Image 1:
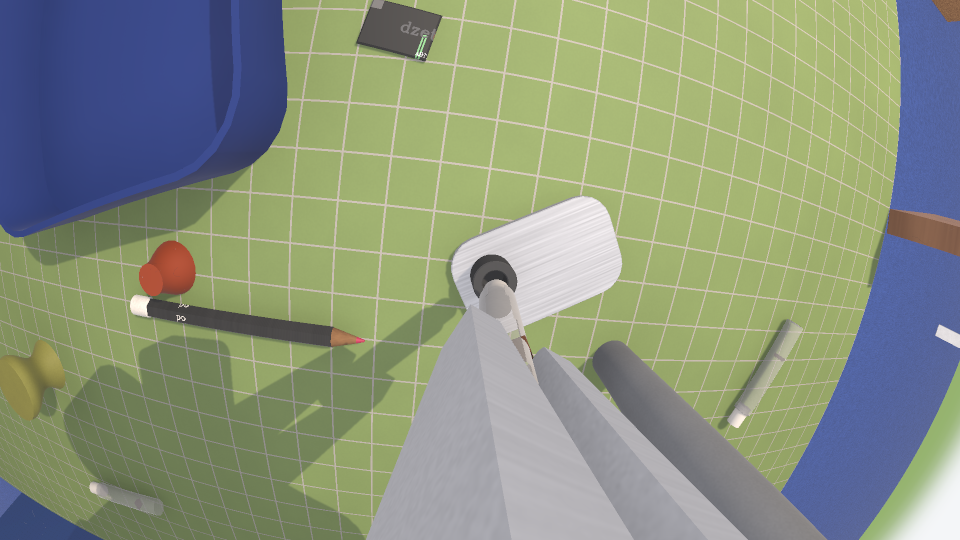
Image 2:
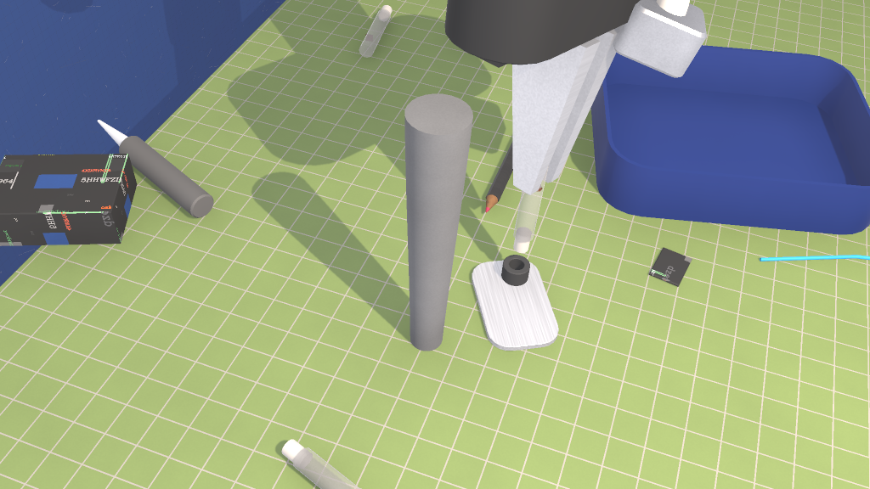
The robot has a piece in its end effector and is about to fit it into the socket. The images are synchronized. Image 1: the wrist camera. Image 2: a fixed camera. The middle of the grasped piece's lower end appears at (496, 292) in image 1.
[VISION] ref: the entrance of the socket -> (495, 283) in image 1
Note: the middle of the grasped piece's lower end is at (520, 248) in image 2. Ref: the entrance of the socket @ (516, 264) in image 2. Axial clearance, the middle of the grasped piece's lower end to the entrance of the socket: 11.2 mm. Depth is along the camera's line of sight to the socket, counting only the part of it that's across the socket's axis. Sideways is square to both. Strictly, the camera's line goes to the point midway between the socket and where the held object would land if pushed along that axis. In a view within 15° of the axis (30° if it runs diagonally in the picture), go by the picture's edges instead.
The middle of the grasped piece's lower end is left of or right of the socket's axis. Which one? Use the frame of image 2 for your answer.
right
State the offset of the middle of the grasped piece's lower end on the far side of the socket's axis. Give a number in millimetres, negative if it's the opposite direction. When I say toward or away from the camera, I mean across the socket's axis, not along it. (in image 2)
1
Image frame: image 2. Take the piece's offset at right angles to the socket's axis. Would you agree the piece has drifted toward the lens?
No
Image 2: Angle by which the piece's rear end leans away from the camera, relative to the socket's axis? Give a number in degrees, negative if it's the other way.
6
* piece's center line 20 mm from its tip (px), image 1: (499, 314)
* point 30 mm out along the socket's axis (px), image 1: (511, 317)
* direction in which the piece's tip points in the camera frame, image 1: [0.00, -0.24, 0.97]
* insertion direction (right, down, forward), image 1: [-0.11, -0.27, 0.96]
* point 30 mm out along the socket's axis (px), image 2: (523, 225)
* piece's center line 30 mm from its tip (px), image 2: (529, 204)
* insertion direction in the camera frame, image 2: [-0.05, 0.71, 0.71]
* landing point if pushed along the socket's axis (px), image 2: (518, 262)
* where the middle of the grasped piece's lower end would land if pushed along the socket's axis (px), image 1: (491, 281)
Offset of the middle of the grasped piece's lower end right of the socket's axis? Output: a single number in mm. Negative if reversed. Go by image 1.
-1
